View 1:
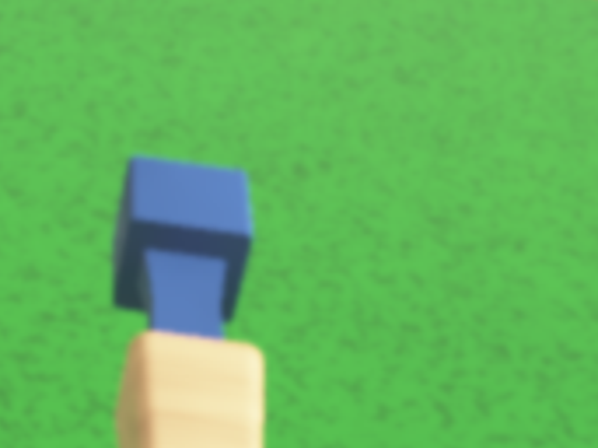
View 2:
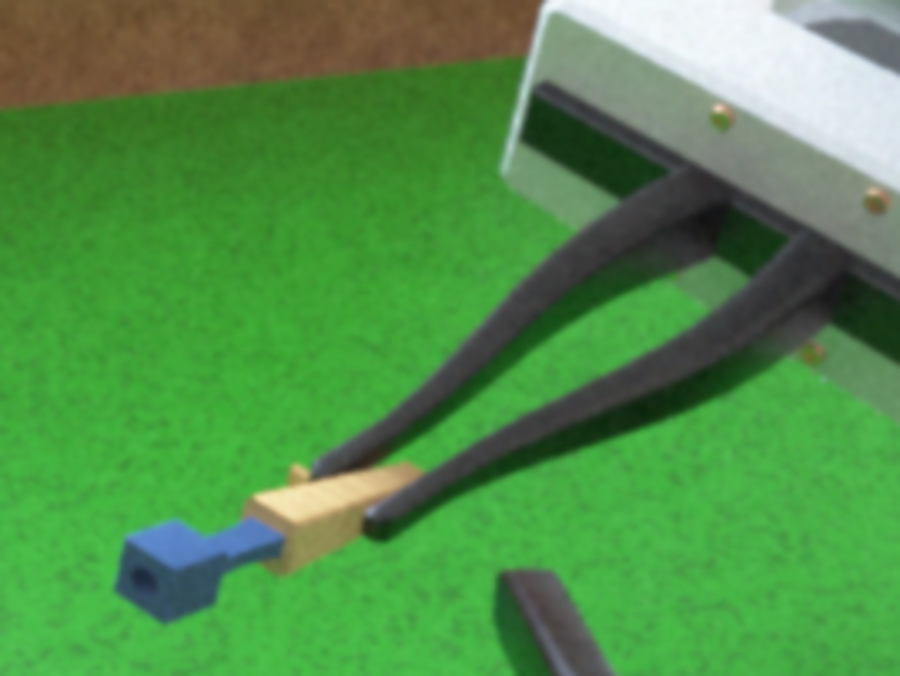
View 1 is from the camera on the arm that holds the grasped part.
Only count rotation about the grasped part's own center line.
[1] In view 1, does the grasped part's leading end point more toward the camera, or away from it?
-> away
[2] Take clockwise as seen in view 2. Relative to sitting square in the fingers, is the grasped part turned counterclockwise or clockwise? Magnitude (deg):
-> 8.5° counterclockwise
